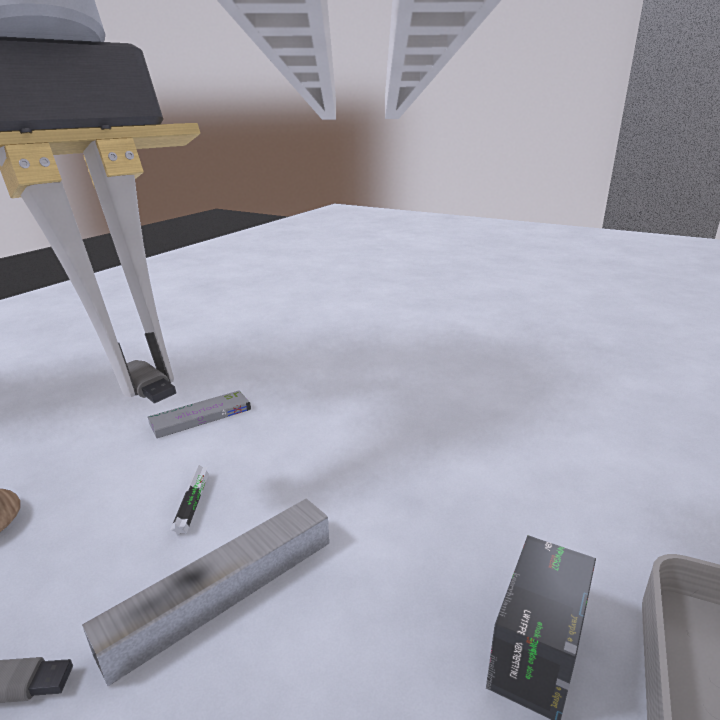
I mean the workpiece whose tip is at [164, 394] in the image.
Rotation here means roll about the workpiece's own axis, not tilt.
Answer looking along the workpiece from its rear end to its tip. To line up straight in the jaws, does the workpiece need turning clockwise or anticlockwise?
Anticlockwise
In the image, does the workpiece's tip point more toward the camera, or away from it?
Toward
